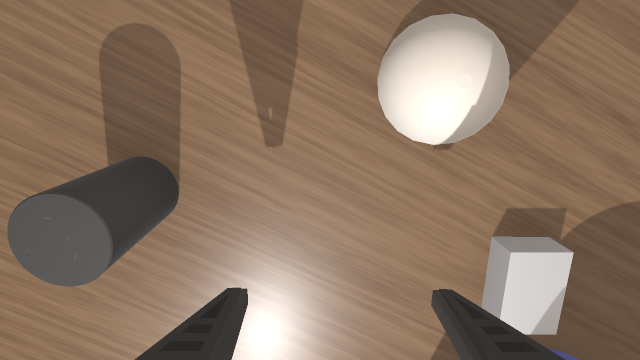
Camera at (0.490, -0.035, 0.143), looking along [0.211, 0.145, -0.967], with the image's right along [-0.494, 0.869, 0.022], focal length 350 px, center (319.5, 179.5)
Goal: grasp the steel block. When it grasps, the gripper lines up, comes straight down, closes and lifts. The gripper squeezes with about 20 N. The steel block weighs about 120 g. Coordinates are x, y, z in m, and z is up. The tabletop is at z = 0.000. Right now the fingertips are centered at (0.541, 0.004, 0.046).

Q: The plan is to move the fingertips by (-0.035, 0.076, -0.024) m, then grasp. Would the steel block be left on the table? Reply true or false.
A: true

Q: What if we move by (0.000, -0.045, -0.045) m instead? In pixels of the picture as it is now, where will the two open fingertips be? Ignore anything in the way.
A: (169, 188) and (308, 190)

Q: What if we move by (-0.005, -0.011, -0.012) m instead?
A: (230, 250) and (400, 252)

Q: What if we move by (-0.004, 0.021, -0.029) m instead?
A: (311, 268) and (455, 270)

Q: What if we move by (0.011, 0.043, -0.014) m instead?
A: (344, 346) and (496, 346)

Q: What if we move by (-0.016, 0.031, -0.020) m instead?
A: (352, 267) and (505, 268)

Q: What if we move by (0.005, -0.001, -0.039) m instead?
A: (257, 250) and (393, 251)

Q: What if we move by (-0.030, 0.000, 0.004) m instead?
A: (292, 222) and (494, 225)
